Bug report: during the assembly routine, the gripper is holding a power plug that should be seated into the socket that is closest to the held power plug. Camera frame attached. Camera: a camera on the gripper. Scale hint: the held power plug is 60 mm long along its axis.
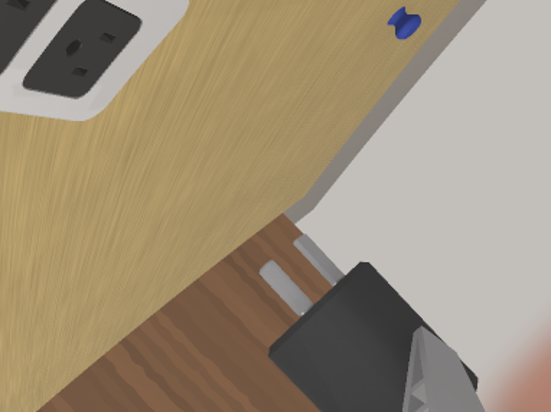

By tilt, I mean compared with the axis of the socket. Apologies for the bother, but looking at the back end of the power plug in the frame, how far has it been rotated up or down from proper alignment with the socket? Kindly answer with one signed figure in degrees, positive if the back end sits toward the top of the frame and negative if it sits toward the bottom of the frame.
-2°
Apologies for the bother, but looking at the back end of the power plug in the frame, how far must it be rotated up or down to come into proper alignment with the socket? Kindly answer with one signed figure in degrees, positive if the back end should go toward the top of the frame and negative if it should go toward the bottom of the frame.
+2°
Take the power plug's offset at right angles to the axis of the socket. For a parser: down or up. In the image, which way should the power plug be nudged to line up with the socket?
up
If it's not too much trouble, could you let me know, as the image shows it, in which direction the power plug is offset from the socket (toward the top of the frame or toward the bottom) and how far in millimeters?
Toward the bottom of the frame, 0.9 mm
